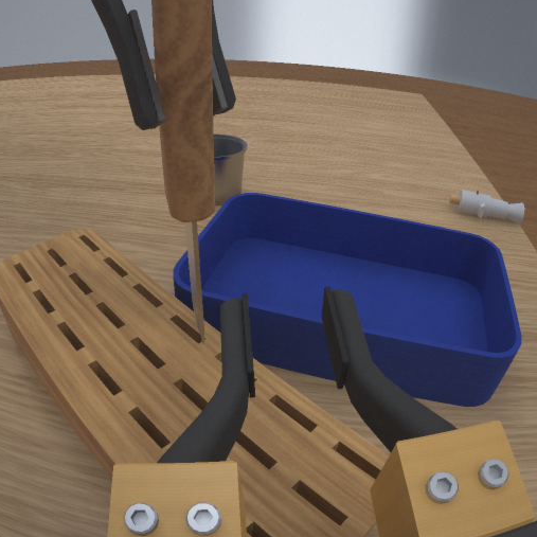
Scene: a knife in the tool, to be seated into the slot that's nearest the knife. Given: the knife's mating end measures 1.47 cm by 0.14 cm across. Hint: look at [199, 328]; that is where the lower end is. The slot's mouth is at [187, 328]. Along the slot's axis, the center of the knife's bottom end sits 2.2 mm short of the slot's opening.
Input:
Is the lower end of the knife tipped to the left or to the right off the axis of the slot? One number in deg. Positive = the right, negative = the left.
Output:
1
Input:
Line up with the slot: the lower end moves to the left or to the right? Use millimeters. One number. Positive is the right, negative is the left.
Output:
-4
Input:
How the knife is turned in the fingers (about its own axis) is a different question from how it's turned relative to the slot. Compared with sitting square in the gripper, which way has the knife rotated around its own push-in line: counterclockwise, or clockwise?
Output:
It has rotated clockwise, by 21 degrees.
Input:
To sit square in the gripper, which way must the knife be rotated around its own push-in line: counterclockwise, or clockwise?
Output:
It must be rotated counterclockwise, by 21 degrees.
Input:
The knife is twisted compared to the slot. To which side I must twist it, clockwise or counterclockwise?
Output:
Counterclockwise
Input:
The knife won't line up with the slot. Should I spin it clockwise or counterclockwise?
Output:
Spin it 29° counterclockwise.
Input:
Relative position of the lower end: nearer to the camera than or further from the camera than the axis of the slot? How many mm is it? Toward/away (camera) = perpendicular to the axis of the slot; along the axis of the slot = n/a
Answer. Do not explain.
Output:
Nearer, 2 mm
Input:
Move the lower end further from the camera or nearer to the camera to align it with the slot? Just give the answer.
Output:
Further
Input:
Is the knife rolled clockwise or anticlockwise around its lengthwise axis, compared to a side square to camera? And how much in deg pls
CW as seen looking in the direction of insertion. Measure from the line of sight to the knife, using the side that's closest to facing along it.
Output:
Anticlockwise, 7 deg
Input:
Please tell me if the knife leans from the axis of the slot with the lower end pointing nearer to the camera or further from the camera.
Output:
Further
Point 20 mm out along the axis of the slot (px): [183, 284]
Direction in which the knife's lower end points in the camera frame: [-0.02, 0.80, 0.60]
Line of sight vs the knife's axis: 42 deg
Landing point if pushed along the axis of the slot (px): [199, 332]
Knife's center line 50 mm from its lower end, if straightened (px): [191, 199]
